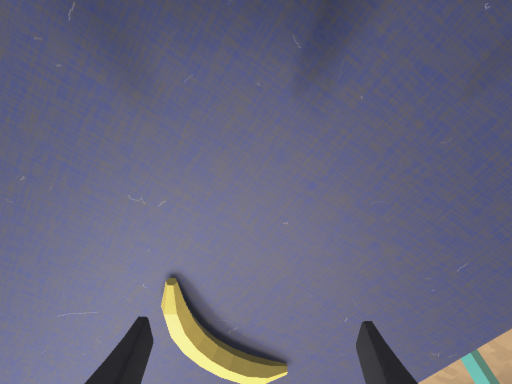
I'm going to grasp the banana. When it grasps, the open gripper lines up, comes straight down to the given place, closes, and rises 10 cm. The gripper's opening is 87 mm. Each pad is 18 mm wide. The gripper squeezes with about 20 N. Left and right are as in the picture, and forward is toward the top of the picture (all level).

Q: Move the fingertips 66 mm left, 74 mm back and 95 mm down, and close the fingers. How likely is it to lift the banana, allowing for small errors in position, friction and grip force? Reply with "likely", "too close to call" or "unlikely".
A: likely
